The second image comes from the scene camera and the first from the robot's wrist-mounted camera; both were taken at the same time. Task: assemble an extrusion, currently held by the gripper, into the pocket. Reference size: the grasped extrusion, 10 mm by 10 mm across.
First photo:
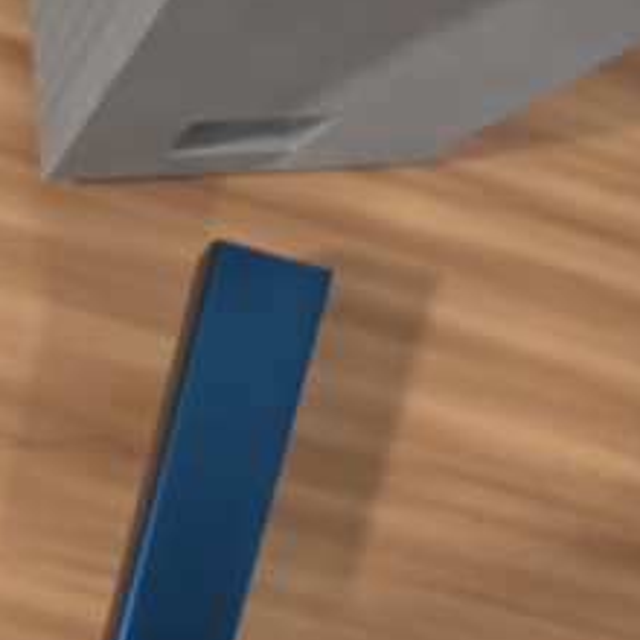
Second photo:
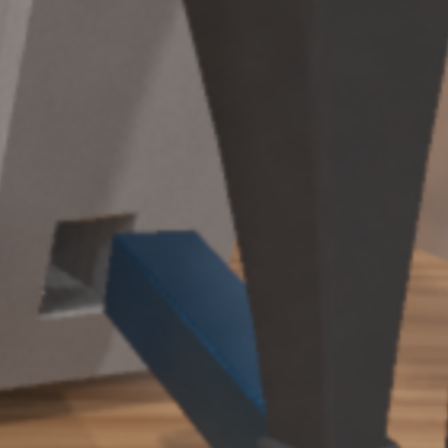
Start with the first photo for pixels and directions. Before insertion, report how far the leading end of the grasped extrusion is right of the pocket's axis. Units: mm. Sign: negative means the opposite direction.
0.7
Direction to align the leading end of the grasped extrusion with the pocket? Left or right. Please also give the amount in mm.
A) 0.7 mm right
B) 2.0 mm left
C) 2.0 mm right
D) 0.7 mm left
D
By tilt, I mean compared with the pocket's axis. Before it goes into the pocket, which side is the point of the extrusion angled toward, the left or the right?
It's angled toward the right.
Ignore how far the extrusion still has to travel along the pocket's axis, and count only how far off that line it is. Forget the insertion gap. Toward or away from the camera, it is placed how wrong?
Too much toward the camera
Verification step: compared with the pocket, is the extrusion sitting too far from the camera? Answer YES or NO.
NO
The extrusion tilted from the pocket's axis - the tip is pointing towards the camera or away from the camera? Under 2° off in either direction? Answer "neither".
away
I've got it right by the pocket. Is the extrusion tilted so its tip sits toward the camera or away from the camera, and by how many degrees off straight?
Tip away from the camera, 5°
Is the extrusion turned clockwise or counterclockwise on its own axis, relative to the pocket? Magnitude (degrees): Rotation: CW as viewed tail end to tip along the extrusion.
counterclockwise, 5°
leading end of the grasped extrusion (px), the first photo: [263, 264]
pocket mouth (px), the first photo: [249, 137]
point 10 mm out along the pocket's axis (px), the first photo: [254, 262]
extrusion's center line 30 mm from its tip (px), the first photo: [172, 616]
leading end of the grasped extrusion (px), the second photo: [150, 272]
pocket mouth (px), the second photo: [89, 266]
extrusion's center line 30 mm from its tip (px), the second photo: [248, 387]
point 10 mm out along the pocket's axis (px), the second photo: [142, 298]
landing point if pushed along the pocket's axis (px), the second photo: [93, 238]
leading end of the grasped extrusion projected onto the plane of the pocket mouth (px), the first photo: [257, 127]
